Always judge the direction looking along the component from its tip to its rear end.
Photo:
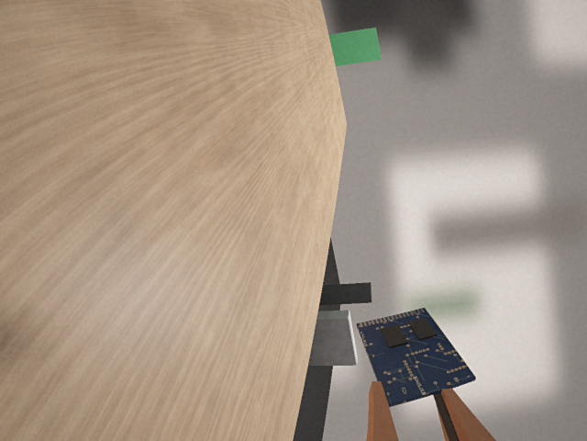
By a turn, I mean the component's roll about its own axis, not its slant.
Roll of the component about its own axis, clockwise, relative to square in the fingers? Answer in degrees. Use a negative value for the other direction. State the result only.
12.5
